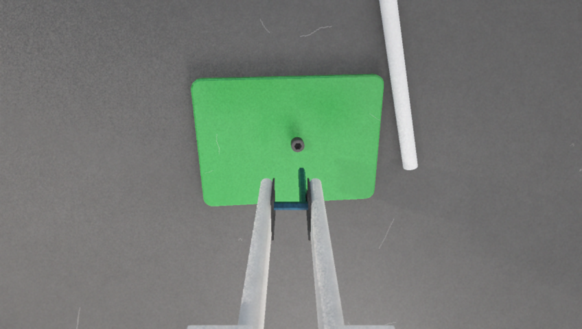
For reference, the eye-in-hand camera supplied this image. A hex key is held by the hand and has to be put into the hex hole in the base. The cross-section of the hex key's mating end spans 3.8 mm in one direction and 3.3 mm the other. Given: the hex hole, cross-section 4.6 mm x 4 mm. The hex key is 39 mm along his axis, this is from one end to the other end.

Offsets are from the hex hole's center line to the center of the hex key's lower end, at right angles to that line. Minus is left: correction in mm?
2 mm
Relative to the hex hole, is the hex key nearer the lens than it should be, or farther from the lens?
Farther
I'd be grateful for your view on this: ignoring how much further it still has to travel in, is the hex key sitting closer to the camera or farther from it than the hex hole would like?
farther
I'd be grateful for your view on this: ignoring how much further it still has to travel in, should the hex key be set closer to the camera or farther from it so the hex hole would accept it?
closer
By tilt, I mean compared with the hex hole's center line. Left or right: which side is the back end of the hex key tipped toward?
Left
